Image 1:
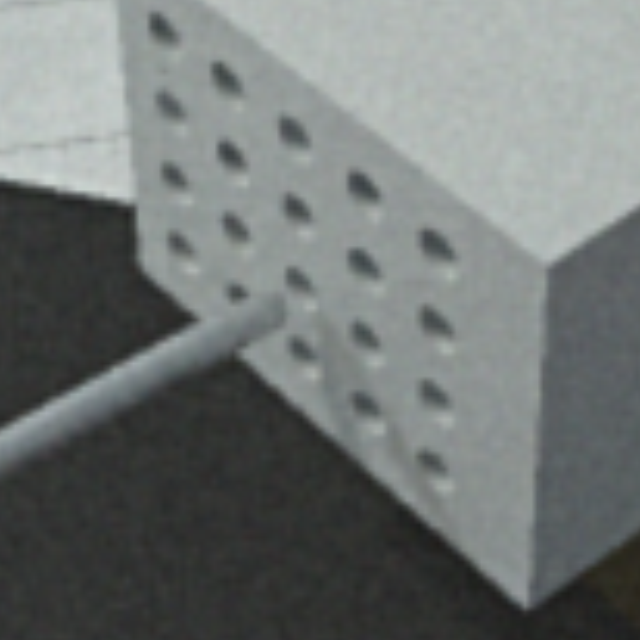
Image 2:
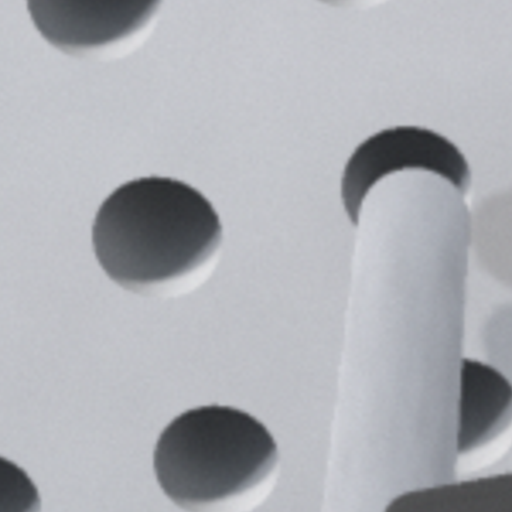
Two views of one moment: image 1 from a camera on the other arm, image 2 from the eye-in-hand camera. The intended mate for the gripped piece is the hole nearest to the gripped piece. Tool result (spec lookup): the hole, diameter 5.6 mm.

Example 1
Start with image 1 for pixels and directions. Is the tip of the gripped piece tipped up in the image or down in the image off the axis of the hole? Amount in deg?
3° down
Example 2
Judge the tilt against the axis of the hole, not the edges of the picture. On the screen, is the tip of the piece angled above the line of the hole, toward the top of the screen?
No
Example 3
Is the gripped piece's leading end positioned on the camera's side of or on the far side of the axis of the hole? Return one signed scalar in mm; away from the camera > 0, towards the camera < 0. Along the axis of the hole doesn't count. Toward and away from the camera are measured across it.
-0.3
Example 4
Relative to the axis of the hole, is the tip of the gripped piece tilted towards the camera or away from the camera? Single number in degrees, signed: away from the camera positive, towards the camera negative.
0
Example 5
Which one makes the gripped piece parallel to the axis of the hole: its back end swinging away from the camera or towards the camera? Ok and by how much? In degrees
0°
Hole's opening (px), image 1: x=300, y=288
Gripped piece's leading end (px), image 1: x=279, y=304
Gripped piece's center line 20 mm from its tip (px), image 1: x=126, y=387
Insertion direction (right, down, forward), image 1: [0.76, -0.45, 0.46]
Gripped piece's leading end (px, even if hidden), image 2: x=414, y=215
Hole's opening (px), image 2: x=406, y=188
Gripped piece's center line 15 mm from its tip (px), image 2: x=401, y=362
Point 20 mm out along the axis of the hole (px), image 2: x=410, y=391
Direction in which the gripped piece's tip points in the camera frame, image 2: [0.03, -0.53, 0.85]
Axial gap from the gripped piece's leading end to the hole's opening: 3.3 mm
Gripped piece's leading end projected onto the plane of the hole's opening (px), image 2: x=414, y=185
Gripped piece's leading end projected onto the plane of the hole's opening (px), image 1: x=302, y=289
